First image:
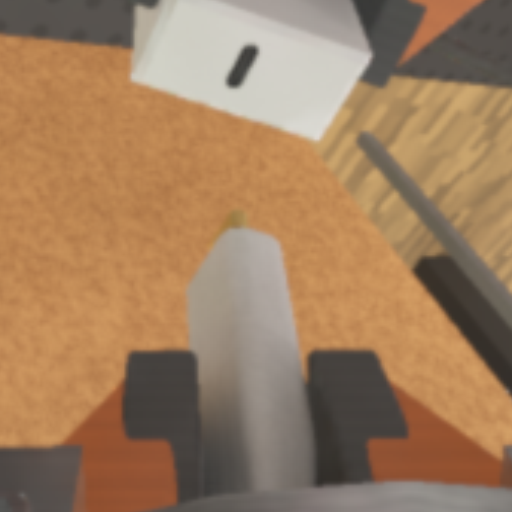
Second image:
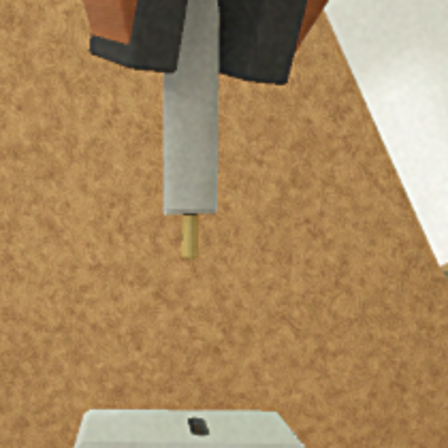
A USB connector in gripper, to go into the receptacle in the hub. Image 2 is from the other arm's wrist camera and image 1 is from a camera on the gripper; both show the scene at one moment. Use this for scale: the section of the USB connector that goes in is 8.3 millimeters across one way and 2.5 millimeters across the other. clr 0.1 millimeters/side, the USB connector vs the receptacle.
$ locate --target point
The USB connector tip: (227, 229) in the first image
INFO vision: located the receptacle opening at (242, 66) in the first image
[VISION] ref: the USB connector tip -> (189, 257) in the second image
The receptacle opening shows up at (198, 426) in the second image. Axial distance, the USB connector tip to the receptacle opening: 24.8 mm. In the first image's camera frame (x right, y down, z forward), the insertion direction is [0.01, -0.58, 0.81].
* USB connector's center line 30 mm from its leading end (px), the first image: (250, 426)
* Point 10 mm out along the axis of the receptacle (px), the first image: (247, 104)
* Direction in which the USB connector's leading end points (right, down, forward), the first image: [-0.01, -0.58, 0.82]
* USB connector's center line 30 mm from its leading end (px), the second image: (189, 64)
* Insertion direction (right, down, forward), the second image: [0.00, 0.99, 0.12]
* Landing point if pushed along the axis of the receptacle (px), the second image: (186, 405)
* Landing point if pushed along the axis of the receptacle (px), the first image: (218, 120)
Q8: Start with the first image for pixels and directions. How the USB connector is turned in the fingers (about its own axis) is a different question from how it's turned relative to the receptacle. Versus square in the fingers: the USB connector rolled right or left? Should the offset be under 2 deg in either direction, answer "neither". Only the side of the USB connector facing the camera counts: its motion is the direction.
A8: Right
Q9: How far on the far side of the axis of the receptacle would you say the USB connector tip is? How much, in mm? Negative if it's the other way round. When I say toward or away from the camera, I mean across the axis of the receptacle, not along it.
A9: 9.7
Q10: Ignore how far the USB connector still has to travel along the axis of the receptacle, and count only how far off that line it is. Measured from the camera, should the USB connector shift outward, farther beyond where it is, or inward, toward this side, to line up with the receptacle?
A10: Inward
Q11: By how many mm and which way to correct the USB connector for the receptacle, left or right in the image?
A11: 4.5 mm right
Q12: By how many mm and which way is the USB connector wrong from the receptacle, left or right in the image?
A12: 4.5 mm left
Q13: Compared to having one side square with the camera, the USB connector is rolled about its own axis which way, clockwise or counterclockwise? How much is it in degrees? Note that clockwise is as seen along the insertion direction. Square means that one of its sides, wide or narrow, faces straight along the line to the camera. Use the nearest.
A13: Clockwise, 30.9 deg
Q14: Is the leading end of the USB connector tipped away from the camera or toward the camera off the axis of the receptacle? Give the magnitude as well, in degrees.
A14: Away, 0.4 deg
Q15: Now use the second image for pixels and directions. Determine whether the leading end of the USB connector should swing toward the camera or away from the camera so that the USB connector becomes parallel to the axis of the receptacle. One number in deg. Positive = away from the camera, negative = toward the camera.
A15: -1.1
